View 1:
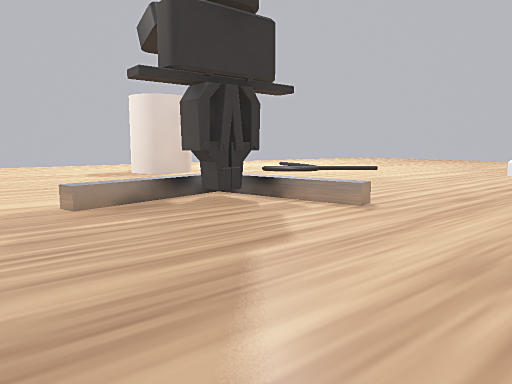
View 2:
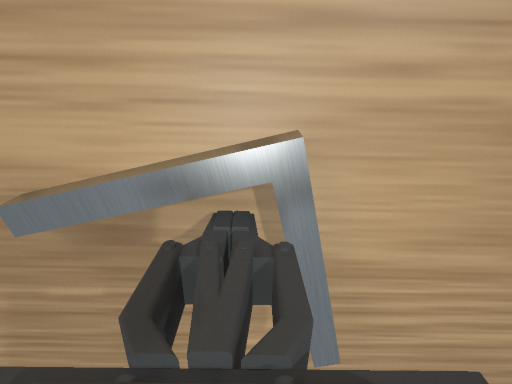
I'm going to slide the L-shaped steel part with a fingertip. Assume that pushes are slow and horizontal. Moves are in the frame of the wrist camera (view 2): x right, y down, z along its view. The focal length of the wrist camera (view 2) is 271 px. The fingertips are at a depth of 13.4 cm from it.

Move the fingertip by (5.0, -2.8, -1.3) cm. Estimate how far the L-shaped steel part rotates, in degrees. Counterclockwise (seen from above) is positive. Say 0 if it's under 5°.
0

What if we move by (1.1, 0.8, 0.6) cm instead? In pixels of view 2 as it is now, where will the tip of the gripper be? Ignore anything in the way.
(255, 247)

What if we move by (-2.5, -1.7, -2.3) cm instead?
(168, 202)

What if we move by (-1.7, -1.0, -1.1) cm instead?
(195, 215)
